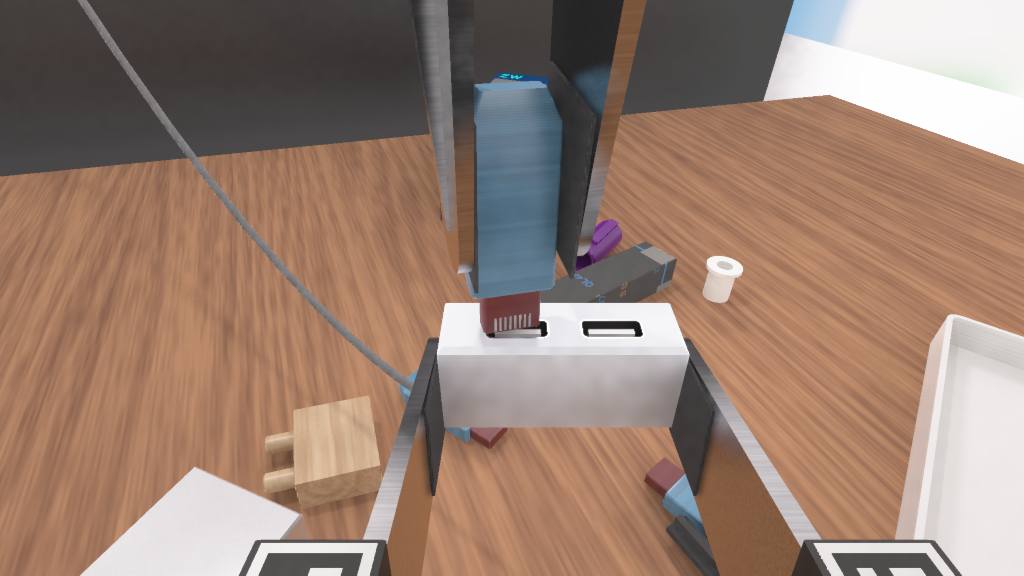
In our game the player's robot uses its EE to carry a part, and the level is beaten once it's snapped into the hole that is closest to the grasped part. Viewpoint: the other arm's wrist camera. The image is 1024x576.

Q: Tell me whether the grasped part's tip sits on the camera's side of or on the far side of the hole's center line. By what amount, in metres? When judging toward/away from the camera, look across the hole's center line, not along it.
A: far side, 0.0013 m

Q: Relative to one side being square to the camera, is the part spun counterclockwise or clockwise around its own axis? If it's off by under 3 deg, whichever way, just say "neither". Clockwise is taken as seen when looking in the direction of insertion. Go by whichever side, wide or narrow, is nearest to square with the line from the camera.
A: counterclockwise

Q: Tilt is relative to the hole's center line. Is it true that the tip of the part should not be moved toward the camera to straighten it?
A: Yes

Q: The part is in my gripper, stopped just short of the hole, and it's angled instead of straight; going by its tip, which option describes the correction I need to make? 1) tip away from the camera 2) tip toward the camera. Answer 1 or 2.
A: 1

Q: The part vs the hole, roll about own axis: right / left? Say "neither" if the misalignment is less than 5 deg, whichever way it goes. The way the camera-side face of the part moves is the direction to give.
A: right

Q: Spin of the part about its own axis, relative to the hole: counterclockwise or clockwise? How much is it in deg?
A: counterclockwise, 15 deg

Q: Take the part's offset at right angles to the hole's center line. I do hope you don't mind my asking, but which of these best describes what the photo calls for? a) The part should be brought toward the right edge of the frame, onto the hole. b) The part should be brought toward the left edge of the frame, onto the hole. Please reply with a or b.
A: a
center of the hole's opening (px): (517, 328)
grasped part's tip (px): (509, 323)
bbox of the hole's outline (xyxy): [487, 320, 548, 337]
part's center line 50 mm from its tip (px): (510, 89)
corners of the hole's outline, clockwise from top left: (488, 320), (546, 320), (548, 337), (487, 337)
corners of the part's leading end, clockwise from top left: (479, 321), (533, 312), (540, 326), (484, 335)
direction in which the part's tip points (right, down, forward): [-0.01, 0.84, 0.54]
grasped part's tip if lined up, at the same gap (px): (517, 327)
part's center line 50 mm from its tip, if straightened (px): (508, 93)
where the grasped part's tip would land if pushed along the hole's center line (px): (509, 324)
